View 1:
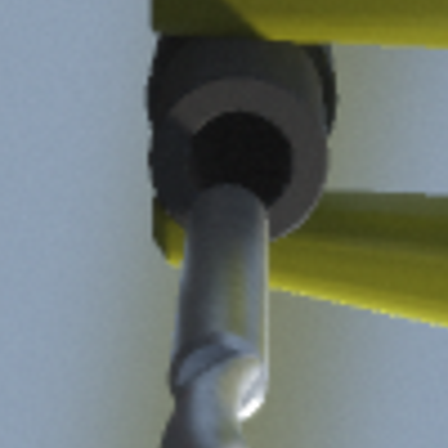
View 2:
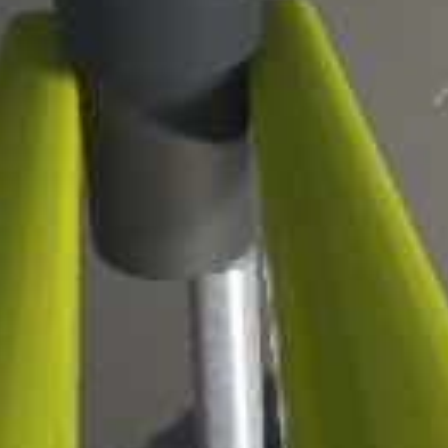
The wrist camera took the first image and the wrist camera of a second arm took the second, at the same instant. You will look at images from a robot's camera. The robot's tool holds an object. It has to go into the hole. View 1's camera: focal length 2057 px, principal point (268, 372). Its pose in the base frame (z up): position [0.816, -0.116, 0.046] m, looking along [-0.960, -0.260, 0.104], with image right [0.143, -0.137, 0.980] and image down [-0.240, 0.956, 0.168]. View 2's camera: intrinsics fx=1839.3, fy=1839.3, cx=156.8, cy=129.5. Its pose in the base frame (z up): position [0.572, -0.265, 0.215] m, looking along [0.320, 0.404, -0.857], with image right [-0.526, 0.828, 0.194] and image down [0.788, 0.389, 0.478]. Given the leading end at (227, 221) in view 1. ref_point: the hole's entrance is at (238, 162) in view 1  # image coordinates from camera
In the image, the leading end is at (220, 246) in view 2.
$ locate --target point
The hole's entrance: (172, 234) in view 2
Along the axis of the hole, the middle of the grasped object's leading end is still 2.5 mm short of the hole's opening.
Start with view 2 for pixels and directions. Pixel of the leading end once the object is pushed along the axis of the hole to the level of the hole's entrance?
(219, 226)
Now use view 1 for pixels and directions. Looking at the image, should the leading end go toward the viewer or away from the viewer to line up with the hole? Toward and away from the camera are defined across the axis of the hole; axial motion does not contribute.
Toward
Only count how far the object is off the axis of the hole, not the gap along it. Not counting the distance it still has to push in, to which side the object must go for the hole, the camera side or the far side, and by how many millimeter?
To the camera side, 4.9 mm.
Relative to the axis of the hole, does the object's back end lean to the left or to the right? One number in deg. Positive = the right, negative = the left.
0
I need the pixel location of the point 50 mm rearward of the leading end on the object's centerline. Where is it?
(214, 438)
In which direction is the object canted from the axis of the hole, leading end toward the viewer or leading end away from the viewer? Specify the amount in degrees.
0 degrees
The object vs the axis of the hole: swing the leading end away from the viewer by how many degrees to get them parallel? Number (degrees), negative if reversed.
0
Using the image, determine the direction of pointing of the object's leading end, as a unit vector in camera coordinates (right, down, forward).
[0.00, -0.37, 0.93]
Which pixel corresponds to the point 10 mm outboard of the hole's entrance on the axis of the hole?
(237, 193)
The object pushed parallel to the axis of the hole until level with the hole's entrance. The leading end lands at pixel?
(228, 213)
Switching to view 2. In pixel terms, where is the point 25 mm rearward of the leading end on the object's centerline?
(229, 431)
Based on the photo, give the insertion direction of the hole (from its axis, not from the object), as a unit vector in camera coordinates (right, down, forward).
[-0.06, -0.85, -0.53]
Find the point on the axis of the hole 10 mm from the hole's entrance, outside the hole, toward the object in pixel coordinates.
(177, 312)
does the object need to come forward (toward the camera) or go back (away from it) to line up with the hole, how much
forward, 0.9 mm
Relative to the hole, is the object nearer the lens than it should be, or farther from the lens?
Farther
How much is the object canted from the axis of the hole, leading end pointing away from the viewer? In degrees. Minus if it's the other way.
0
